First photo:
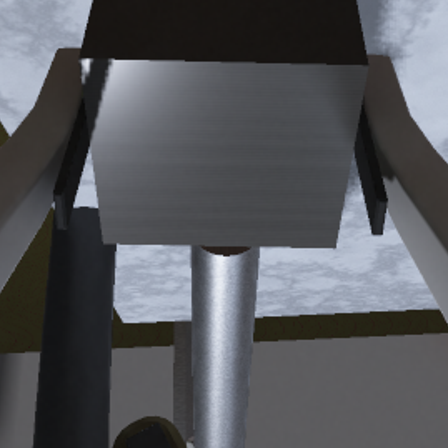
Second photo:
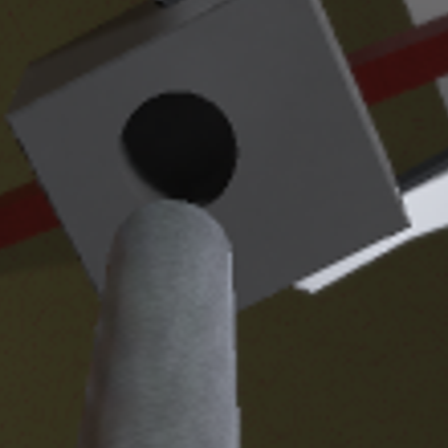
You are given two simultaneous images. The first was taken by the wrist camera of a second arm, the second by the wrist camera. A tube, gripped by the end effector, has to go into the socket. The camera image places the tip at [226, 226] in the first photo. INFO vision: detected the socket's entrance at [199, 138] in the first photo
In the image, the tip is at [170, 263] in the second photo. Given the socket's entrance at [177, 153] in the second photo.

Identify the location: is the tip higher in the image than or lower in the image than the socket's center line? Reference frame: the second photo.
lower
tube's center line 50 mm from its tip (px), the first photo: [222, 351]
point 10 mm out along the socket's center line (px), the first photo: [199, 174]
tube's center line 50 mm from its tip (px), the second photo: [161, 402]
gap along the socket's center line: 29.6 mm
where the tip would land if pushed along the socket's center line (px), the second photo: [174, 202]
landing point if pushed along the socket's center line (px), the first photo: [229, 125]

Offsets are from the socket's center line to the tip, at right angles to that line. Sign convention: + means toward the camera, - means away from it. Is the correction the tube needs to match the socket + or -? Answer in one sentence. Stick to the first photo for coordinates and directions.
The correction is +.

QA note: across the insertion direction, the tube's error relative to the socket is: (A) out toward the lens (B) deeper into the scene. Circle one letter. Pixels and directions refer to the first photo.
B
